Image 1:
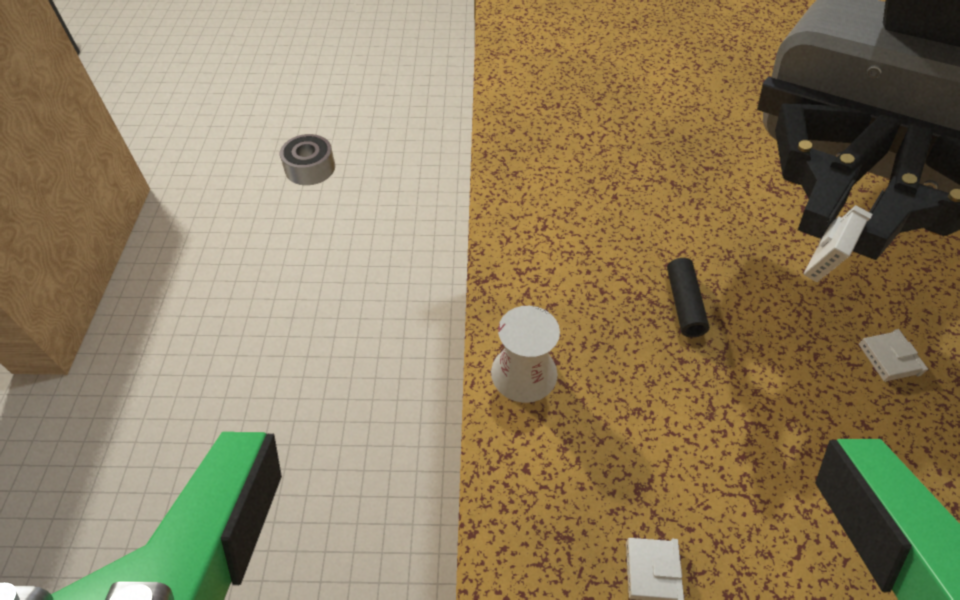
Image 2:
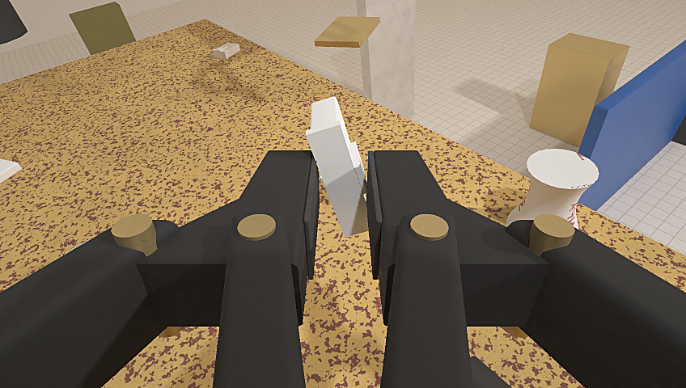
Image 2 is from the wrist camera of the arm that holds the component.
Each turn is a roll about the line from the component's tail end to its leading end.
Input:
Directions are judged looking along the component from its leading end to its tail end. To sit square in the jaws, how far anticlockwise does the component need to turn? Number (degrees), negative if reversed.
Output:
17

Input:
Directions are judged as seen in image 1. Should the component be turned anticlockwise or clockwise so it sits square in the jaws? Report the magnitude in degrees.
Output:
anticlockwise, 17°

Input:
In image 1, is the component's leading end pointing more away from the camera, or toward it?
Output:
toward
